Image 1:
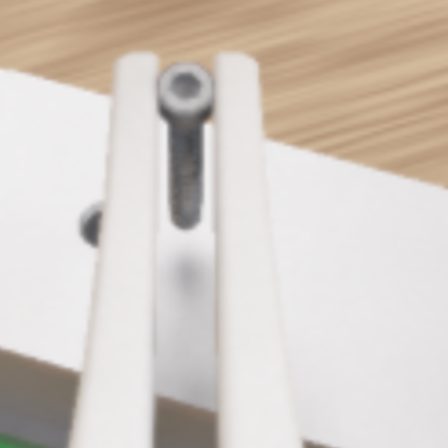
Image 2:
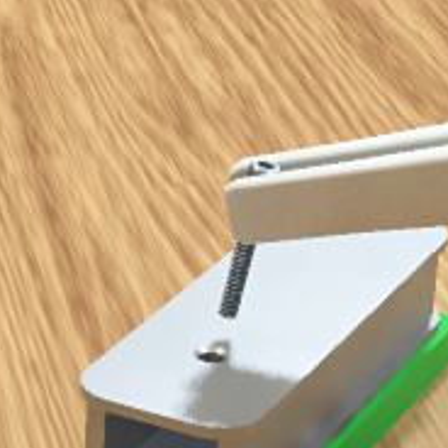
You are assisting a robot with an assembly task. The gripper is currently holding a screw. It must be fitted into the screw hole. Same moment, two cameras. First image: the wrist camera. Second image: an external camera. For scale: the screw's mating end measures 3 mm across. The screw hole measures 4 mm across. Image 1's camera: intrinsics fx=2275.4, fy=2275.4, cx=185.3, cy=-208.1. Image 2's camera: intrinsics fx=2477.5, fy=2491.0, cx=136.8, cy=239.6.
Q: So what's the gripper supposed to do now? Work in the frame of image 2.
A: Swing the screw's rear end 10° left, pivoting on its bottom. Move the screw 1.9 mm left and 6.8 mm closer to the camera. Then push it straight in.
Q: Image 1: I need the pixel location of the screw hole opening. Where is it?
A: [106, 224]
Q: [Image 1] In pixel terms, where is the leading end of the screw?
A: [185, 216]
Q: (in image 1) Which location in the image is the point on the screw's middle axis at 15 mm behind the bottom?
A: [185, 138]
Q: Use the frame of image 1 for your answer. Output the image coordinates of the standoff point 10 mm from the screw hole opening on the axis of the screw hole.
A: [104, 157]
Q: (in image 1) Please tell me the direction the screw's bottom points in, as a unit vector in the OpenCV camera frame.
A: [0.00, 0.57, 0.82]
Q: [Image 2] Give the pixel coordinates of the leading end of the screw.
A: [227, 314]
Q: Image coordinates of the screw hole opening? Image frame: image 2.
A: [211, 354]
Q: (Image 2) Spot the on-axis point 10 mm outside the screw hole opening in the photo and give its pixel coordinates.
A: [215, 290]
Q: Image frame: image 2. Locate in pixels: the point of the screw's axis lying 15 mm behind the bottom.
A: [251, 222]
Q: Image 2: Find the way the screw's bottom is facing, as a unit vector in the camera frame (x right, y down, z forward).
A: [-0.21, 0.89, 0.41]
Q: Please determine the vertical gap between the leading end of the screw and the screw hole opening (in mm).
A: 3.3
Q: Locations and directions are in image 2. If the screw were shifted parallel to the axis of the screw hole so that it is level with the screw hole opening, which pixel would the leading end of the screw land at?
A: [226, 335]
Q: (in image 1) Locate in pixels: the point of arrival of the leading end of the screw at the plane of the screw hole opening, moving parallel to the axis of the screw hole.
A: [185, 237]
